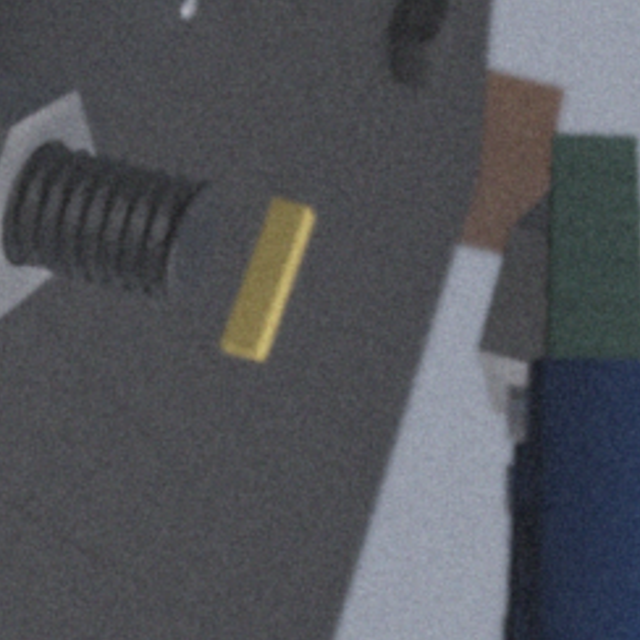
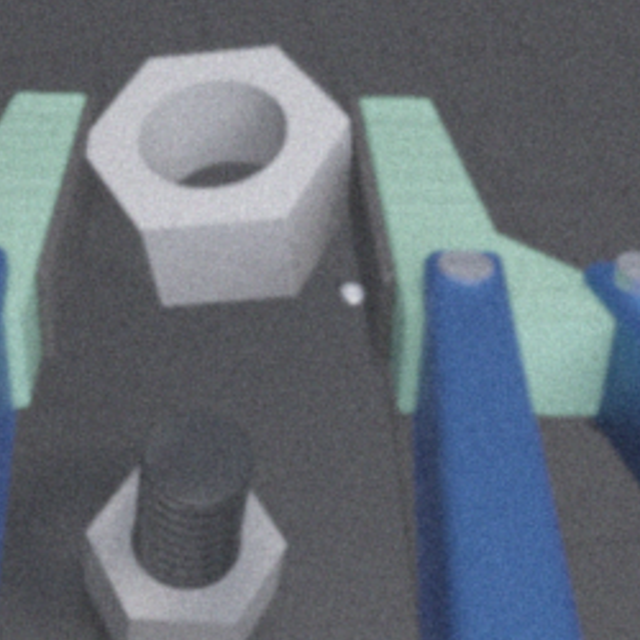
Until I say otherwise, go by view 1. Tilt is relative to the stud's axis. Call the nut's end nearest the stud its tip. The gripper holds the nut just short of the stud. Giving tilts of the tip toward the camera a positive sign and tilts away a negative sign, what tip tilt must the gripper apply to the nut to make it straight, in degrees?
+15°
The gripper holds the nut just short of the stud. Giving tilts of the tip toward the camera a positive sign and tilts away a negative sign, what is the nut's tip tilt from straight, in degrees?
-15°
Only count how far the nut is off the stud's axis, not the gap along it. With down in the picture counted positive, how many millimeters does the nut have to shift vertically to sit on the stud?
3.9 mm
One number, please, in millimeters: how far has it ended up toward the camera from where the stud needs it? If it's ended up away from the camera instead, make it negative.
-2.4 mm
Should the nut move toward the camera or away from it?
toward
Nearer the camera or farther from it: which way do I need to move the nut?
Nearer the camera.
